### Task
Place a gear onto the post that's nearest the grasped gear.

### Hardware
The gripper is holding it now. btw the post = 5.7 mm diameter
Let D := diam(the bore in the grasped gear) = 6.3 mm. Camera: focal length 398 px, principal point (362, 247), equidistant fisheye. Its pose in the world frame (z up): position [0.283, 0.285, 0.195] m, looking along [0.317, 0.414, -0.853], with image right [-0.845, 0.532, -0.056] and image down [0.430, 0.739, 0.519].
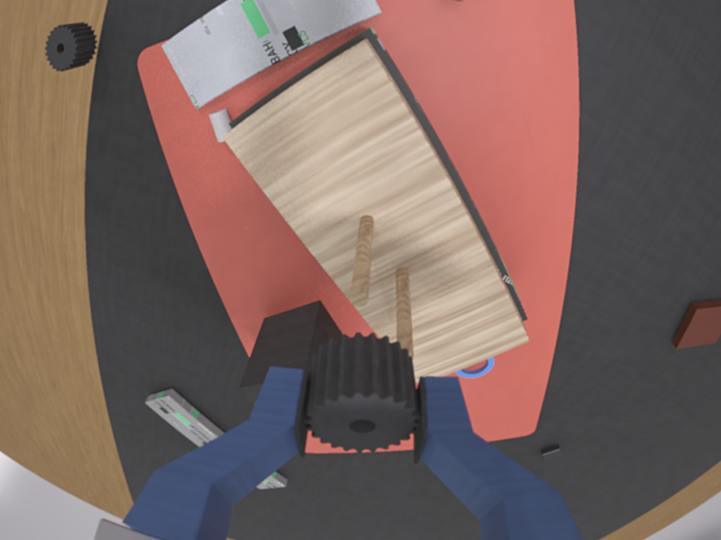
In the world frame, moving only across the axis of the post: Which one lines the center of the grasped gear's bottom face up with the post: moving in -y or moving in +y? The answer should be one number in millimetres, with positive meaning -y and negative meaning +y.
5.7
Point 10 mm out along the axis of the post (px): (356, 321)
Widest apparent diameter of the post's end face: 19 px
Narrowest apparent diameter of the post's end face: 15 px
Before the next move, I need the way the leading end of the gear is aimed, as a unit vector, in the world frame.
[0.04, -0.05, -1.00]
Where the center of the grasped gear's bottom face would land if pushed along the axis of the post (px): (366, 313)
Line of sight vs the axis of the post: 39°
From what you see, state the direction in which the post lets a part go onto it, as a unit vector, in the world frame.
[0.00, 0.00, -1.00]
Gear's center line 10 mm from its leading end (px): (362, 398)
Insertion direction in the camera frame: [0.06, -0.52, 0.85]
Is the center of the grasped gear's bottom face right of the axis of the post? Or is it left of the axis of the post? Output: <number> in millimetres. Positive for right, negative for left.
2.6
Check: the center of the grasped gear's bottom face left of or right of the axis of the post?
Right
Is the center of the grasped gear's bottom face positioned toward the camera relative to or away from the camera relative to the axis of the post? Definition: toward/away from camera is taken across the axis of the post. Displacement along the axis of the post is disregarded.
Away
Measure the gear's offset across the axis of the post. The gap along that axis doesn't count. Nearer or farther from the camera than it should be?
farther
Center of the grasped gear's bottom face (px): (362, 367)
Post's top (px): (359, 299)
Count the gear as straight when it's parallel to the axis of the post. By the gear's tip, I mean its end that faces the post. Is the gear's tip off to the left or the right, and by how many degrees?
The left, 4°
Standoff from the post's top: 22.2 mm
